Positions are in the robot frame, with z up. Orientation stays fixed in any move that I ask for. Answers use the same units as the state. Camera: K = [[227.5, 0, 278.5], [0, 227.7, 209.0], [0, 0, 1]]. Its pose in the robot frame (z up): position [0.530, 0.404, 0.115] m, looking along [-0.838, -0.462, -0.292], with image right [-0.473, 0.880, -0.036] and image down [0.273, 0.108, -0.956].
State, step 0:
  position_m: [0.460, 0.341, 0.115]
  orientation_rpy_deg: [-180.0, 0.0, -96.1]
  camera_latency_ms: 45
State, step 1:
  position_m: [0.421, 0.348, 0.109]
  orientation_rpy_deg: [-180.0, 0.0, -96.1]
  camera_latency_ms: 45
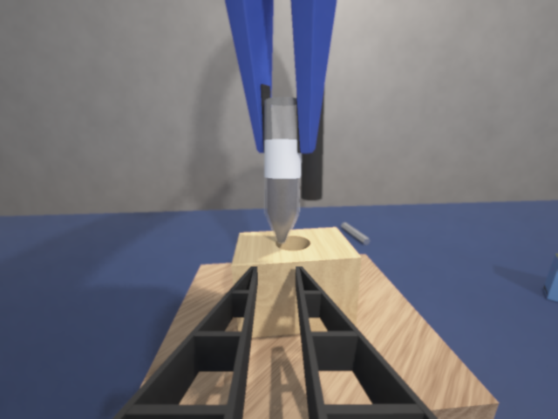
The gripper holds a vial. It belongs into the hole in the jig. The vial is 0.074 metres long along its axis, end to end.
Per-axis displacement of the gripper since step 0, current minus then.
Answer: [-0.039, 0.007, -0.006]
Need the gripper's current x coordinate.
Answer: 0.421 m
